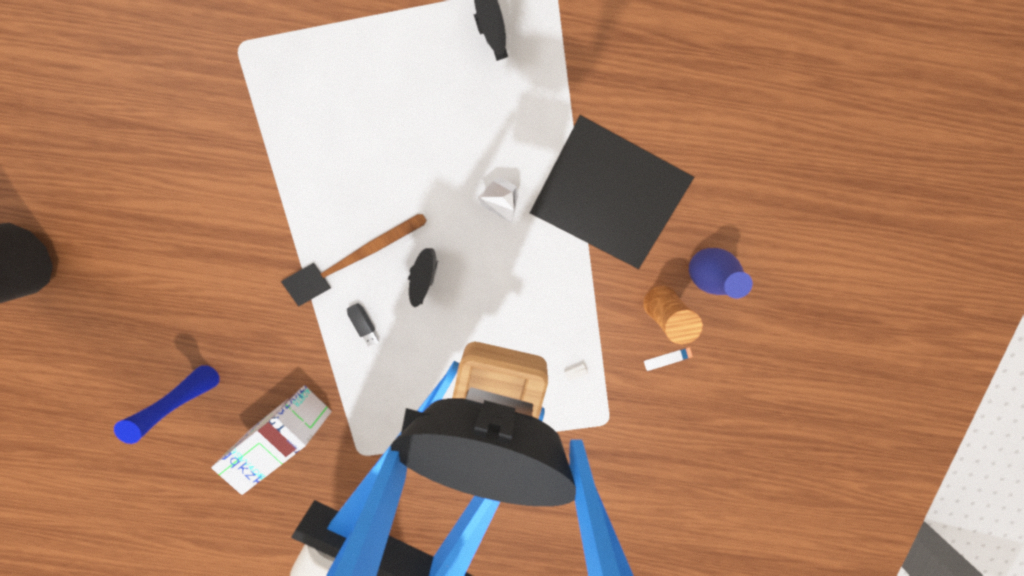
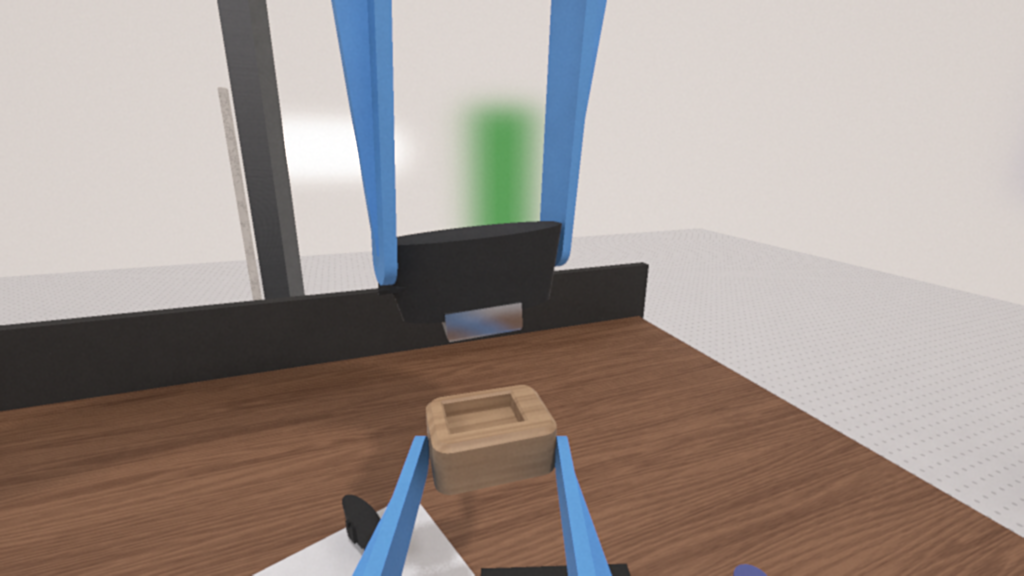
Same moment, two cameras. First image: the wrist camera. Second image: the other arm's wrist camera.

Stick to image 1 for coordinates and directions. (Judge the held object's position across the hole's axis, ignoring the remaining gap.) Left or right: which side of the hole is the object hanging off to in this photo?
right

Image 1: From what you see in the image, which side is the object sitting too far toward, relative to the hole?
The right

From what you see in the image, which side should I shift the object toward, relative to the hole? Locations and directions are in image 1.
The left

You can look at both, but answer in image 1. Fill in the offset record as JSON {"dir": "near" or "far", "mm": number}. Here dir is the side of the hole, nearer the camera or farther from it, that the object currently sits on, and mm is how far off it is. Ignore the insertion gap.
{"dir": "near", "mm": 6.6}

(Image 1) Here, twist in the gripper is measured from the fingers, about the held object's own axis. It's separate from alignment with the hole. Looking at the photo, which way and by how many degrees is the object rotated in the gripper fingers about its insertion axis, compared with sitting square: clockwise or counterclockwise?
clockwise, 14°

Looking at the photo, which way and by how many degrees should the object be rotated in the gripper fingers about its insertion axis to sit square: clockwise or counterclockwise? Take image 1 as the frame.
counterclockwise, 14°

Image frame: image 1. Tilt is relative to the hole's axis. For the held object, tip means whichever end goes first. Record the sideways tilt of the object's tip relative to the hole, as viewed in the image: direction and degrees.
Right, 3°
